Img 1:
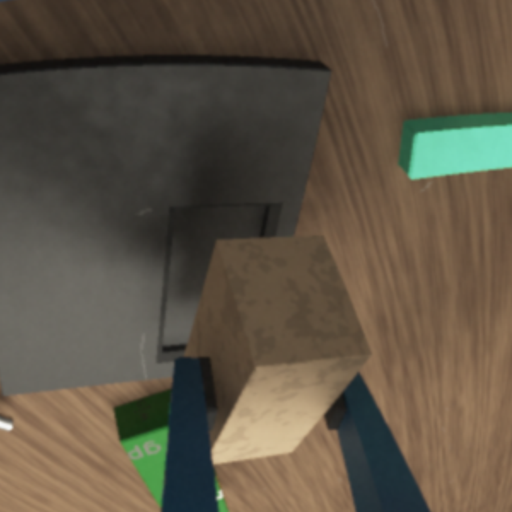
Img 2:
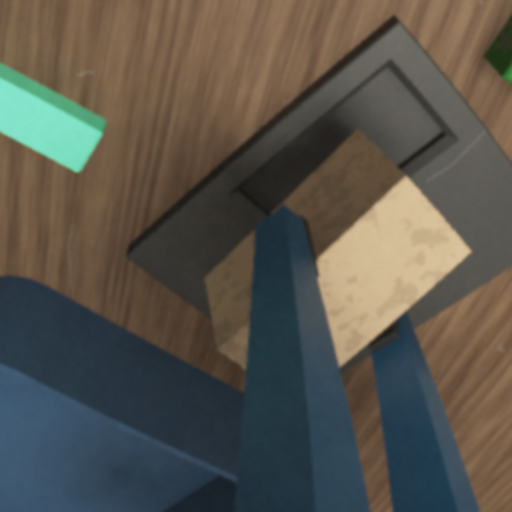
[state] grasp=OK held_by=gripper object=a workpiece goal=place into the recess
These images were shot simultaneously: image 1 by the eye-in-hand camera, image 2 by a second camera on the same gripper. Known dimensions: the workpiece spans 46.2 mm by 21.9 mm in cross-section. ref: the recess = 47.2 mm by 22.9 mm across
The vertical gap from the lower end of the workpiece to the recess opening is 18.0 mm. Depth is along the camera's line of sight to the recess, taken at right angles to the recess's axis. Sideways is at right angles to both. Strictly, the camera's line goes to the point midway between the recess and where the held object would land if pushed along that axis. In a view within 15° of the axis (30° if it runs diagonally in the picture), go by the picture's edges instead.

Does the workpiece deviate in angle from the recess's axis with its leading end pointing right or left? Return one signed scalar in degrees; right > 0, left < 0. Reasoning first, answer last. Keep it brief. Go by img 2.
Leading end at (313, 235)
20 mm back along its center line: (337, 282)
If it were straight, that would be at (320, 296)
The difference has a component of 19.5 px right
At about 5.16 px/mm, that's 19.5 / 5.16 = 3.8 mm
Its tail end leans asin(3.8 / 20) = 11° that way, so its leading end points left
Final answer: -11
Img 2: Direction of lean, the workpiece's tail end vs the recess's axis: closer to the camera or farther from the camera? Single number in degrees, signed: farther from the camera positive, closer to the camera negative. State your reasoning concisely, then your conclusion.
Leading end at (313, 235)
20 mm back along its center line: (337, 282)
If it were straight, that would be at (320, 296)
The difference has a component of 9.2 px closer to the camera
At about 3.93 px/mm, that's 9.2 / 3.93 = 2.3 mm
Its tail end leans asin(2.3 / 20) = 7° that way, so its leading end points farther from the camera
Final answer: -7
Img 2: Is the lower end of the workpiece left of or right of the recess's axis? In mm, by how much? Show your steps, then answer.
Leading end at (313, 235), recess at (342, 166)
Gap along the axis ≈ 18.0 mm
Pushed straight in, it lands at (307, 191)
Its miss has a component of 39.5 px left
Scale that way ≈ 4.16 px/mm
Offset = 39.5 / 4.16 = 9.5 mm
Final answer: 9.5 mm left
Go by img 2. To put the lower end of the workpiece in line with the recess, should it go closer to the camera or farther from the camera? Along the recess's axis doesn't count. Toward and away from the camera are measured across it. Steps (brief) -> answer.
Img 2: leading end at (313, 235), recess at (342, 166)
Img 1: leading end at (244, 306), recess at (214, 289)
Let g be the gap along the axis, d the offset away from img 2's camera, and s the offset to the right in img 2
s ≈ -9.5 mm
In img 2 it looks 13.1 mm out along the axis: 0.51 g + 0.86 d + 0.05 s = 13.1
In img 1 it looks 5.8 mm out along the axis: 0.7 g - 0.58 d + 0.41 s = 5.8
Solving: g = 18.1 mm, d = 5.1 mm
Final answer: Closer
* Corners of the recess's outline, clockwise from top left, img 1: (177, 213), (273, 209), (242, 349), (163, 358)
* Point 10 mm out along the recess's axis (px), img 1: (225, 317)
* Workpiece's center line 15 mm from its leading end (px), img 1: (262, 366)
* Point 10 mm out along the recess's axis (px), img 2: (348, 188)
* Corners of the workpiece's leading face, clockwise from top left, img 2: (204, 277), (357, 128), (418, 194), (271, 329)
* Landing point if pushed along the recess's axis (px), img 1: (221, 255)
